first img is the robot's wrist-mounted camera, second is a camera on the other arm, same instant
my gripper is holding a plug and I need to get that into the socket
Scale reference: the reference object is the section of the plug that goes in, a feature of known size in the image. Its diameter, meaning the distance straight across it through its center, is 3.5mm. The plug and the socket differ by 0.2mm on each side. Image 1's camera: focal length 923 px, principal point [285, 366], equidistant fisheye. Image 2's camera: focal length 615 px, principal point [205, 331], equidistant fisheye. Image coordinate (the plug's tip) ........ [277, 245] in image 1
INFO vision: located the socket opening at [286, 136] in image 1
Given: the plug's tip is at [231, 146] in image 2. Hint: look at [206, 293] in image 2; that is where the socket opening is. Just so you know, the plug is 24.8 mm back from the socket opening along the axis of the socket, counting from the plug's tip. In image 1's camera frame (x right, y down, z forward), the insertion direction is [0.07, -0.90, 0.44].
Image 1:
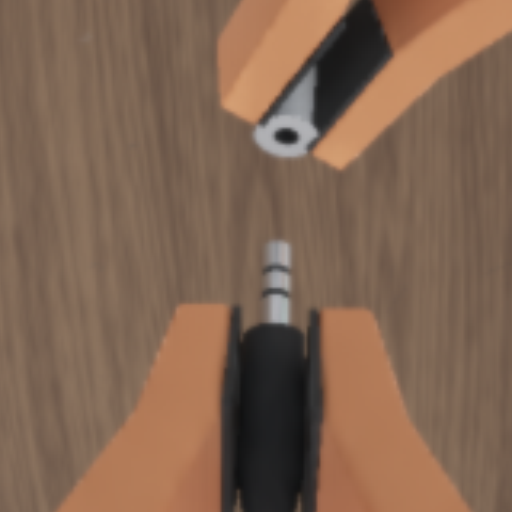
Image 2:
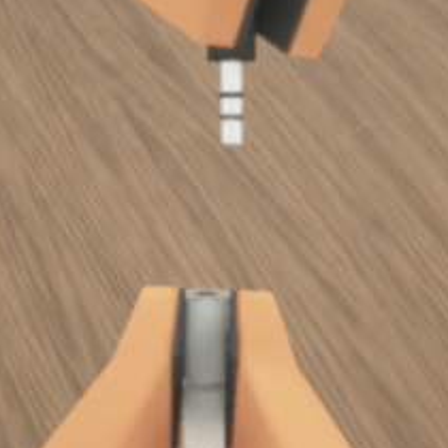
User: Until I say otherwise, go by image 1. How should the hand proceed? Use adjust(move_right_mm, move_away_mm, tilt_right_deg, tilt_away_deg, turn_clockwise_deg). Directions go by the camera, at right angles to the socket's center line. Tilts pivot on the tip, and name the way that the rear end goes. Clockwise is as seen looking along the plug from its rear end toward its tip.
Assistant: adjust(0.0, 7.3, -2, 2, 0)
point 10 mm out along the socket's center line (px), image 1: [282, 188]
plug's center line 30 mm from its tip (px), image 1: [270, 460]
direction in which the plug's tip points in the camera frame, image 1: [0.02, -0.88, 0.47]
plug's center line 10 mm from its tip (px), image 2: [231, 84]
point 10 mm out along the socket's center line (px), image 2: [206, 235]
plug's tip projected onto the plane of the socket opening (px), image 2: [229, 301]
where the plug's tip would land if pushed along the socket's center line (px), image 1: [289, 104]
